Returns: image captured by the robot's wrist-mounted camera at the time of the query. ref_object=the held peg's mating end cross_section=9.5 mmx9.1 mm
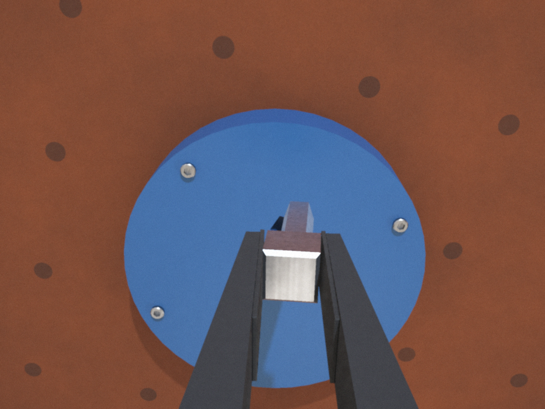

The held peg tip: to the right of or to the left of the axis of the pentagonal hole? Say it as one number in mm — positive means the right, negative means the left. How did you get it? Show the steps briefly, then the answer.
Tip at [299, 212], pentagonal hole at [284, 228]
Gap along the axis ≈ 33.3 mm
Pushed straight in, it lands at [296, 178]
Its miss has a component of 13.4 px to the right
Scale that way ≈ 2.58 px/mm
Offset = 13.4 / 2.58 = 5.2 mm
Answer: 5.2
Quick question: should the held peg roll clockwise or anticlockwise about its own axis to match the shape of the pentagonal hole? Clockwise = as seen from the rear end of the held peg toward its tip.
Clockwise
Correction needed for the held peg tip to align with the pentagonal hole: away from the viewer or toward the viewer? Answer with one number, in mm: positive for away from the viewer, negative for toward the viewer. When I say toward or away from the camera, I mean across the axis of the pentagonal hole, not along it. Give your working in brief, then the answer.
Tip at [299, 212], pentagonal hole at [284, 228]
Gap along the axis ≈ 33.3 mm
Pushed straight in, it lands at [296, 178]
Its miss has a component of 50.2 px toward the viewer
Scale that way ≈ 2.38 px/mm
Offset = 50.2 / 2.38 = 21.1 mm
Answer: 21.1
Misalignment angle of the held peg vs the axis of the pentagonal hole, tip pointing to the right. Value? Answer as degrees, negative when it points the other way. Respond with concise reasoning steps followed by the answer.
Tip at [299, 212]
30 mm back along its center line: [293, 255]
If it were straight, that would be at [302, 257]
The difference has a component of 8.6 px to the left
At about 3.74 px/mm, that's 8.6 / 3.74 = 2.3 mm
Its rear end leans asin(2.3 / 30) = 4° that way, so its tip points to the right
Answer: 4
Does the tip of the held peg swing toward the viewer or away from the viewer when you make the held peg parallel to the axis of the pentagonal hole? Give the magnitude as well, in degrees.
Toward, 2°
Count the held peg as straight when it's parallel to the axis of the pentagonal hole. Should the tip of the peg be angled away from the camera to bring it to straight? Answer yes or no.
no
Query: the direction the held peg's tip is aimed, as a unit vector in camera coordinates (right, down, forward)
[0.10, -0.36, 0.93]
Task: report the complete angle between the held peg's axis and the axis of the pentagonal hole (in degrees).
5°
